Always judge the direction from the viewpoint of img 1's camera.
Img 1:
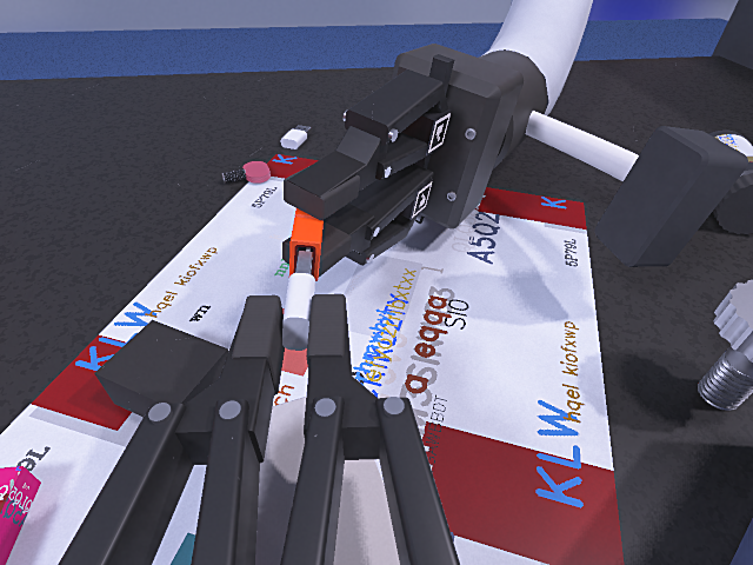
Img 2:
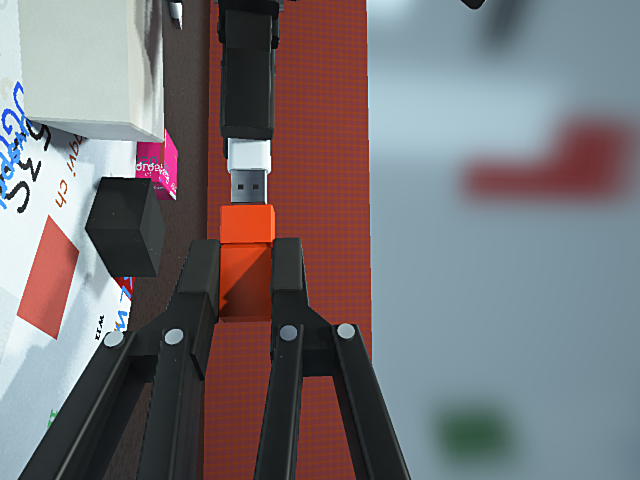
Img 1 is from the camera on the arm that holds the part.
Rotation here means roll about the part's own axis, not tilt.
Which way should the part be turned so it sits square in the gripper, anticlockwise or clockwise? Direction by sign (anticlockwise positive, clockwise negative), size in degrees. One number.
8
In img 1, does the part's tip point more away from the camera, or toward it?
away
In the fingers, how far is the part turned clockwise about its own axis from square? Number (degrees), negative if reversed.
8
